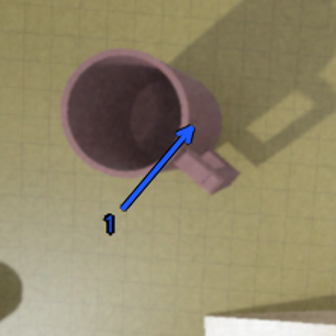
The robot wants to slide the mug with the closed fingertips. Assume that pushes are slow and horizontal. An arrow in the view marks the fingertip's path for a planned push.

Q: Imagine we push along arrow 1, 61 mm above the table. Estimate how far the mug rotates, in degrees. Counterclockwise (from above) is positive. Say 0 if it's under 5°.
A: 33
